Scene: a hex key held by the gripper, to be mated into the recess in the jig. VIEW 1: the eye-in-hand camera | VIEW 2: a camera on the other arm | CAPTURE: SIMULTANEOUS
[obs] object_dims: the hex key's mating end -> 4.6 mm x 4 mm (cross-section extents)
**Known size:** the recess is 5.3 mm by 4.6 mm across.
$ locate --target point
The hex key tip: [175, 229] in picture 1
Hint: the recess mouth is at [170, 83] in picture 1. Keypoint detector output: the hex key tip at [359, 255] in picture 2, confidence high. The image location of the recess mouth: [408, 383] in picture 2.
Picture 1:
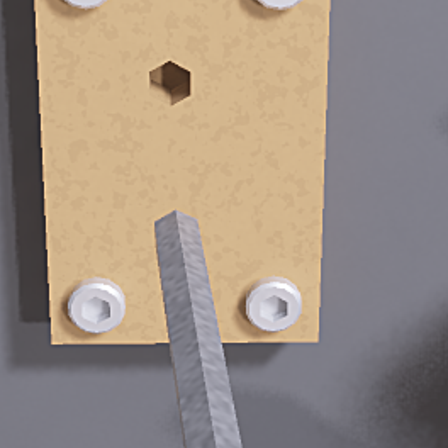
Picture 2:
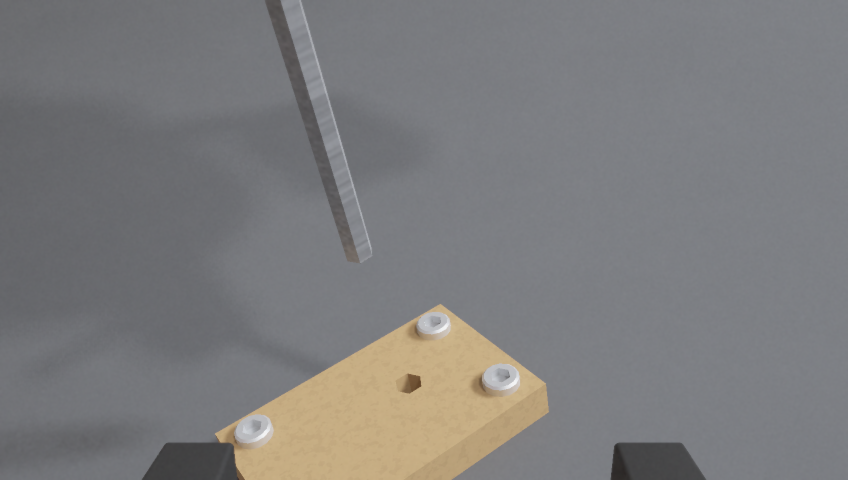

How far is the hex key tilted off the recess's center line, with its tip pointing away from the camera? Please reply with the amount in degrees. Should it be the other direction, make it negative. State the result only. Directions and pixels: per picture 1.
-4.2
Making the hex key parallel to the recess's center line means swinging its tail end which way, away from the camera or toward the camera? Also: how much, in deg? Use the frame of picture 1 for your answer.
4.2 deg toward
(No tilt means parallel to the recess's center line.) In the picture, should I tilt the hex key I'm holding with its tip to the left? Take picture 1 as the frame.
No
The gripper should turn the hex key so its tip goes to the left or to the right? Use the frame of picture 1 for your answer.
So the tip goes to the right.
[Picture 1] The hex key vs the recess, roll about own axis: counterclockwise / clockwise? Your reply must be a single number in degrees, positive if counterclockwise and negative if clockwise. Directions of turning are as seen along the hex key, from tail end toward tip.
+1.3
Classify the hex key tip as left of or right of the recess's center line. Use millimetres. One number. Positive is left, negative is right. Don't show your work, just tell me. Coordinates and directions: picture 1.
-1.1
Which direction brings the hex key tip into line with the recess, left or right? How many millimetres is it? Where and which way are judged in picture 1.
1.1 mm left
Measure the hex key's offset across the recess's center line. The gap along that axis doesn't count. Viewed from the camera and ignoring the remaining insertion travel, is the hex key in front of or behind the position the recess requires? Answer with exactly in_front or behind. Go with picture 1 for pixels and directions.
behind
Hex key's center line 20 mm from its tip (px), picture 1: [196, 349]
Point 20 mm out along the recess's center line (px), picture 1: [167, 150]
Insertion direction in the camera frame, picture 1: [-0.06, -0.42, 0.91]
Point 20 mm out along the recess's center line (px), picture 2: [387, 297]
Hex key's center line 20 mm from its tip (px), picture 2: [328, 150]
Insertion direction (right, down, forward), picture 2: [0.16, 0.82, 0.55]
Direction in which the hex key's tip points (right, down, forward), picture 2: [0.17, 0.75, 0.64]
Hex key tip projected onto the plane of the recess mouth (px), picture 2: [395, 395]
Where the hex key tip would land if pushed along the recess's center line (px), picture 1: [178, 113]
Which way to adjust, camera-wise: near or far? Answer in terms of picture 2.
Far.
